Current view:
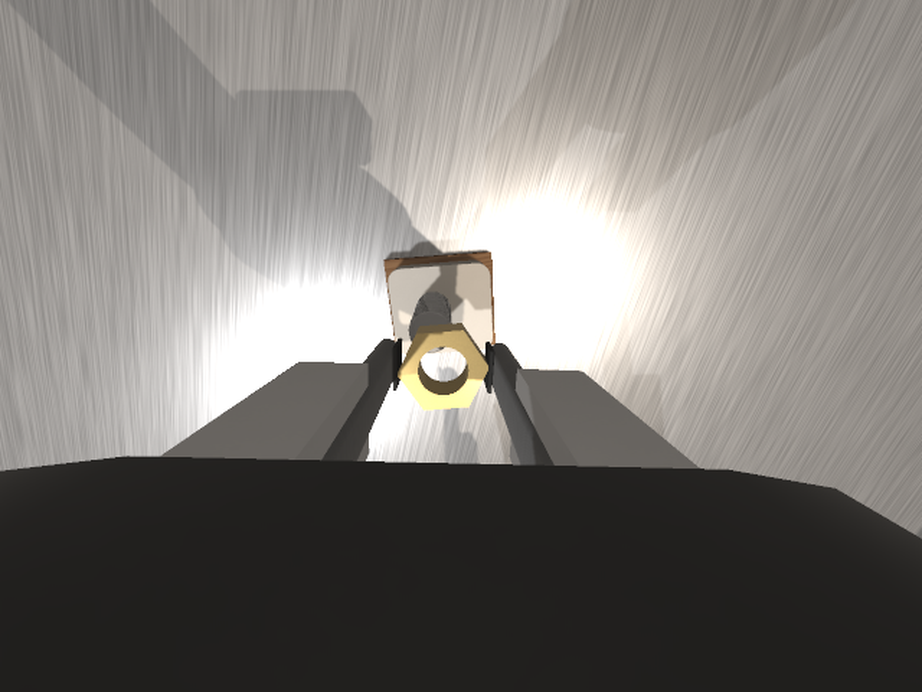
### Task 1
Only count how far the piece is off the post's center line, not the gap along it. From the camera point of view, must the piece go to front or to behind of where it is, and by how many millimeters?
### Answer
To front, 11.1 mm
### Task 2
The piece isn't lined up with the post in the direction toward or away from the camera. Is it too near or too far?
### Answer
Too far
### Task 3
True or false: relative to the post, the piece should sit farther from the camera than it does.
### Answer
False
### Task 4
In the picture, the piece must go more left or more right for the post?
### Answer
More left
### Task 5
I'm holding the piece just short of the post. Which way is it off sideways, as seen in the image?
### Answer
Right.
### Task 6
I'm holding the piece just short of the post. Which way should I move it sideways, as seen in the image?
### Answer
Left.
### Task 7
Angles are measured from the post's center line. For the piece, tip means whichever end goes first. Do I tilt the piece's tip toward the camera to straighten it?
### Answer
Yes.
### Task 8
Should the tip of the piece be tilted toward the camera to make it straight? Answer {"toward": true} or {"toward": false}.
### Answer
{"toward": true}
